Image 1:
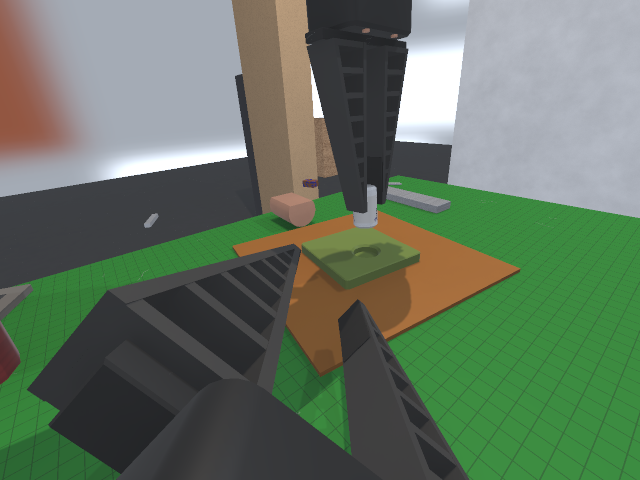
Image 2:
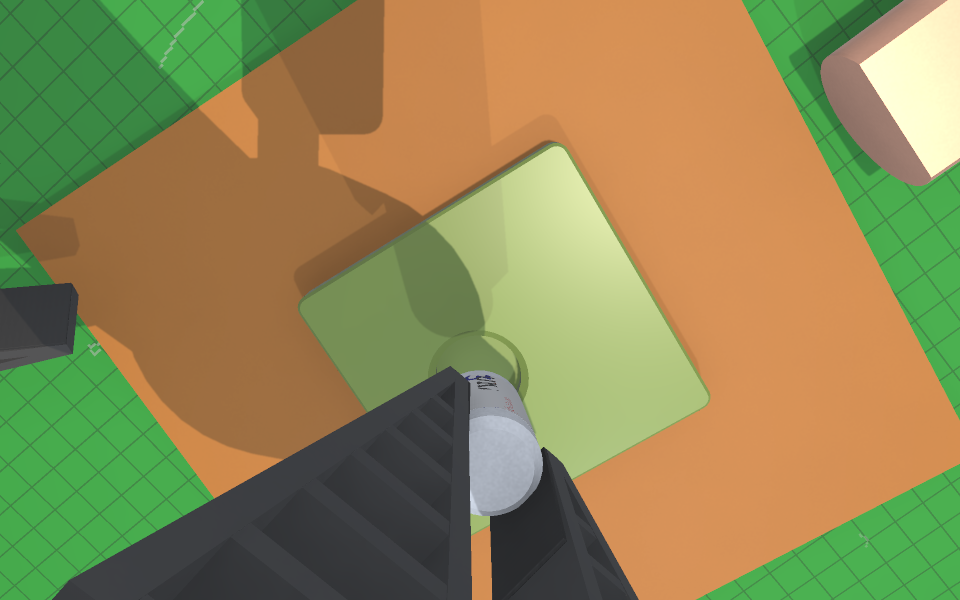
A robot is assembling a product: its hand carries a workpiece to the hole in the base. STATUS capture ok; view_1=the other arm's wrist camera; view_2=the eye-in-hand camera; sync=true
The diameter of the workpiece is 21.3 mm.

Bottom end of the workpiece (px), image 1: (365, 225)
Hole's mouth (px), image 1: (365, 250)
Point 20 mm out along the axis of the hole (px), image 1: (366, 231)
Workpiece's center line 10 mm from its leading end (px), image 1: (365, 215)
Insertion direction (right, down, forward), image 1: [0.06, 0.91, 0.40]
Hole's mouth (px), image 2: (478, 379)
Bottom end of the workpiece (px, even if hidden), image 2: (477, 410)
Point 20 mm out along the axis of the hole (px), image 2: (476, 404)
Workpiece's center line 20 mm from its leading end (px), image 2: (484, 441)
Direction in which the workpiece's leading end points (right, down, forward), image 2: [-0.08, -0.19, 0.98]
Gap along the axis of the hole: 25.2 mm
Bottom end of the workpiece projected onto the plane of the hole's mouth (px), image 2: (480, 377)
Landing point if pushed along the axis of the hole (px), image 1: (365, 250)
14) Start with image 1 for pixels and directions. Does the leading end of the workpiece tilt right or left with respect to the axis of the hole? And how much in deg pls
Right, 2°
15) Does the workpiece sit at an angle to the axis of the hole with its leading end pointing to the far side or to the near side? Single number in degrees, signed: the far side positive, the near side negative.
-5
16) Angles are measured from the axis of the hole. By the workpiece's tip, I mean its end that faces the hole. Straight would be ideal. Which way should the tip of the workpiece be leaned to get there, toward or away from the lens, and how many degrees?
Away from the lens, 5°
